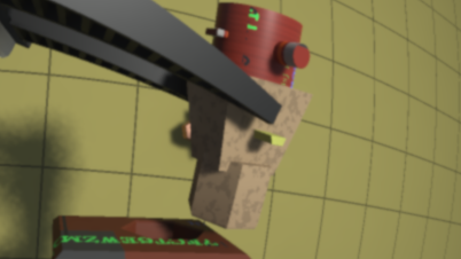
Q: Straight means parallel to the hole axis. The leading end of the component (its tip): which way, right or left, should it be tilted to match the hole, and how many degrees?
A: Right, 7.6°
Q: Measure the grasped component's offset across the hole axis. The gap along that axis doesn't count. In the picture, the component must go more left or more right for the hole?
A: More left
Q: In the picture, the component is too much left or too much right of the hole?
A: Too much right
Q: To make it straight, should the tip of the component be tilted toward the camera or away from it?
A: The tip should be tilted 6.7° toward the camera.
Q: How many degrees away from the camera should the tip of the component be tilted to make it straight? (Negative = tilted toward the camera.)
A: -6.7°
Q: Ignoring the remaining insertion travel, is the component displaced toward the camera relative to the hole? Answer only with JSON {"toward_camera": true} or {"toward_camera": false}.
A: {"toward_camera": false}
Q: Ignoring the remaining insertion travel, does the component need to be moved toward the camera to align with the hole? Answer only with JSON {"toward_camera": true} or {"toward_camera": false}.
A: {"toward_camera": true}
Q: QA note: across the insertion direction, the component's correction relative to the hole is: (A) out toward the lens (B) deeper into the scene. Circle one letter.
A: A
